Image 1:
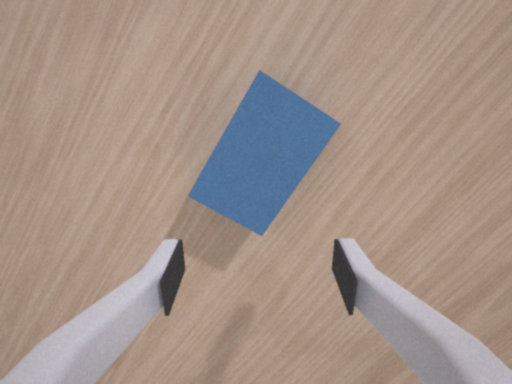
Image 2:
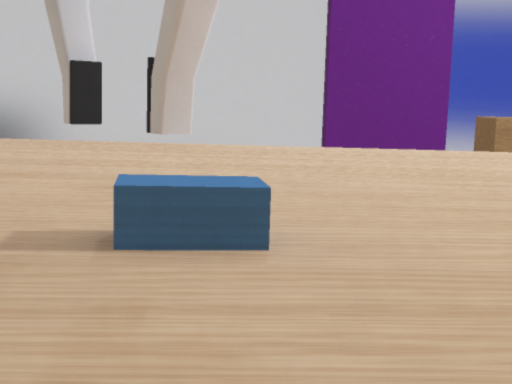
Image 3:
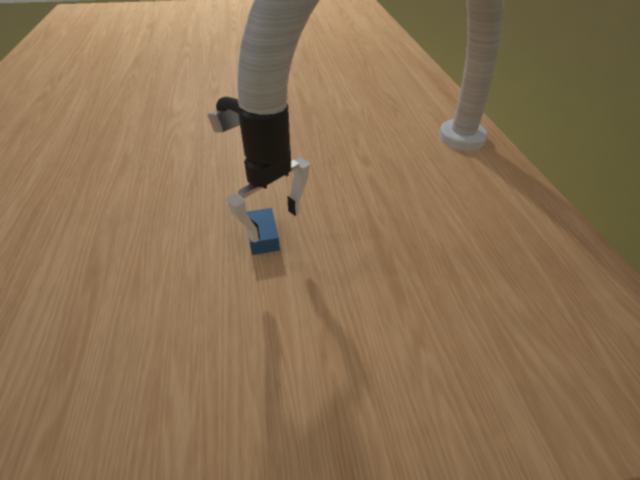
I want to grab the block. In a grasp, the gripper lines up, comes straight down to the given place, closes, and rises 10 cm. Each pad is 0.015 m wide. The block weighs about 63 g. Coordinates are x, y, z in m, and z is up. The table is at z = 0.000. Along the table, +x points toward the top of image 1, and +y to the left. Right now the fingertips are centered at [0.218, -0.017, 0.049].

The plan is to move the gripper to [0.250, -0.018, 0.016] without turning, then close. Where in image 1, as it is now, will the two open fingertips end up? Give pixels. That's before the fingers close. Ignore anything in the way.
[195, 160] and [324, 159]

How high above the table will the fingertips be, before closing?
0.016 m

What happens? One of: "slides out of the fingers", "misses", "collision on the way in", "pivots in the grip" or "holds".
holds

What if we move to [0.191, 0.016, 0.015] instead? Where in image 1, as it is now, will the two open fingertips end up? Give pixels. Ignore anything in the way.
[143, 262] and [255, 261]

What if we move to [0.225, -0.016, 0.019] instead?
[193, 208] and [317, 207]
